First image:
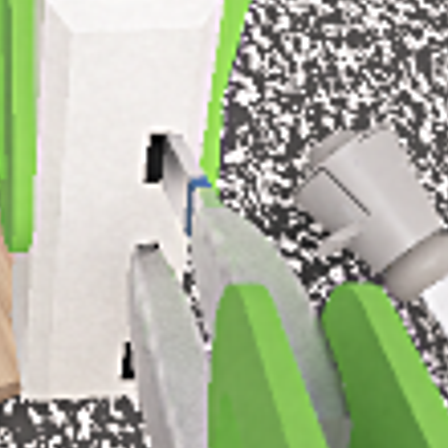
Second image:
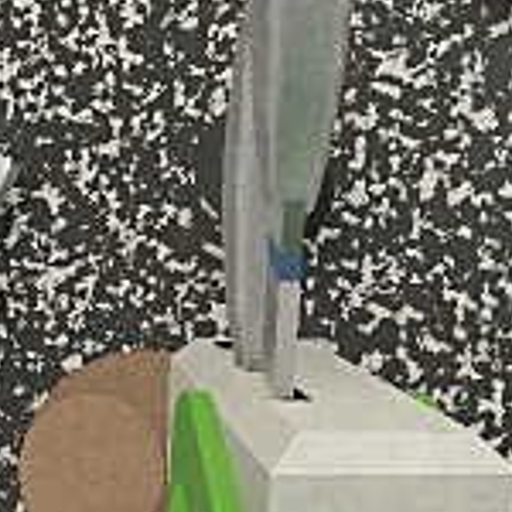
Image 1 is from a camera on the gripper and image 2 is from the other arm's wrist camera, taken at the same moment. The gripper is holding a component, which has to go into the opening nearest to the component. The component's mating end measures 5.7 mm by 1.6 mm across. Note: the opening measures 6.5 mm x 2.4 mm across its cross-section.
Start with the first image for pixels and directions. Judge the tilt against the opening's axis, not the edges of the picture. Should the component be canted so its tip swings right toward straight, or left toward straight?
Right
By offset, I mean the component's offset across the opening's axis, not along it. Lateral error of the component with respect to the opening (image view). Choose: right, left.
Right
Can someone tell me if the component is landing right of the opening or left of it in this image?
It's landing right of it.
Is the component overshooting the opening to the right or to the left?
right
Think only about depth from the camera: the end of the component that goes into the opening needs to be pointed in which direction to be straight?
Toward the camera
